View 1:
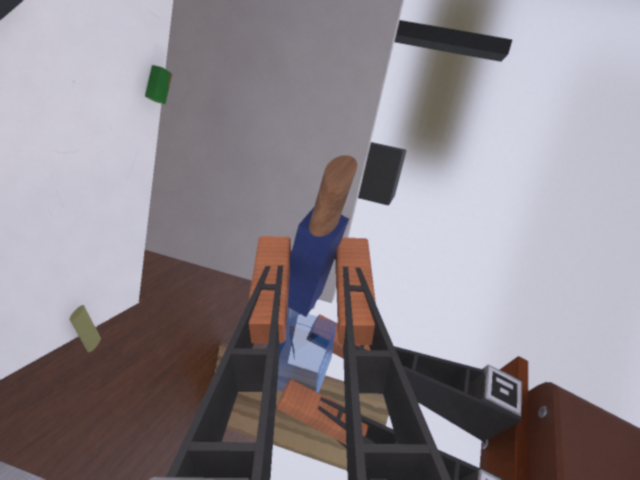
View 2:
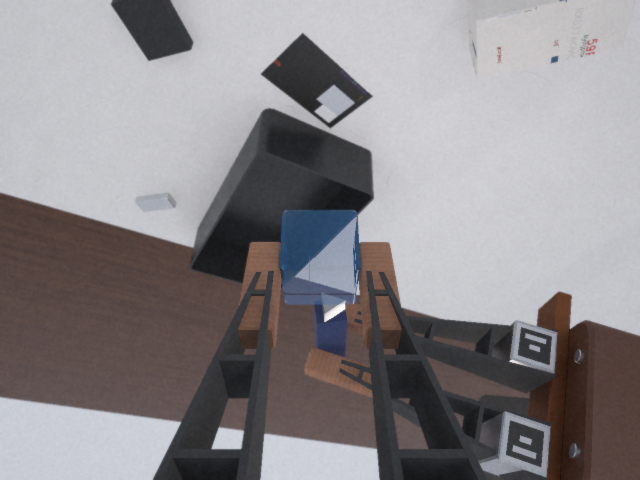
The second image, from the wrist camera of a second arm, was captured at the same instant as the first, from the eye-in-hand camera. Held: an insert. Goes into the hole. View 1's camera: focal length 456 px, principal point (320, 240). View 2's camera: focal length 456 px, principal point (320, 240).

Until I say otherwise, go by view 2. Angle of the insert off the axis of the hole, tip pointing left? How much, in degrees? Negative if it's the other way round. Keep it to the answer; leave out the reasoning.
0.9

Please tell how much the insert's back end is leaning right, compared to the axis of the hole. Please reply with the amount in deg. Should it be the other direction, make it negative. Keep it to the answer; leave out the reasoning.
0.9

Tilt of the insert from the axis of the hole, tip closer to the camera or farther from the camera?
Farther

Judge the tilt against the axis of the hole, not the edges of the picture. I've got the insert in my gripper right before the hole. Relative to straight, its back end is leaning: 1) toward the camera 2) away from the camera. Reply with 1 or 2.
1

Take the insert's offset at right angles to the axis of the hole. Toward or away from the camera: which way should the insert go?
Toward the camera

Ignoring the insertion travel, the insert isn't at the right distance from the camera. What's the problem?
It's too far from the camera.

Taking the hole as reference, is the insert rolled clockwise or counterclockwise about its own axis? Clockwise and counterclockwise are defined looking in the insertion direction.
Clockwise

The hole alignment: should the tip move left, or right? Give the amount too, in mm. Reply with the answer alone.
Left, 3.9 mm
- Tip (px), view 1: (297, 307)
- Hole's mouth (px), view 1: (301, 337)
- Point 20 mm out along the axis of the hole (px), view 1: (303, 303)
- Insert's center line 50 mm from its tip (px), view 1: (331, 201)
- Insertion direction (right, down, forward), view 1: [-0.06, 0.74, 0.67]
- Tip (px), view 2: (330, 301)
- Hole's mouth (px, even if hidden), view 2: (320, 275)
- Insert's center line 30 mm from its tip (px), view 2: (329, 342)
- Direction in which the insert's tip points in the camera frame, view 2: [-0.01, -0.68, -0.73]
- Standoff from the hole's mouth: 21.9 mm
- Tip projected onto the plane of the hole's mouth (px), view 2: (331, 274)
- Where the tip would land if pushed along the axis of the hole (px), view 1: (296, 344)

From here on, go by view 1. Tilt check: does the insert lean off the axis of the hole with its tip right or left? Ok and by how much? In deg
Left, 9.2 degrees
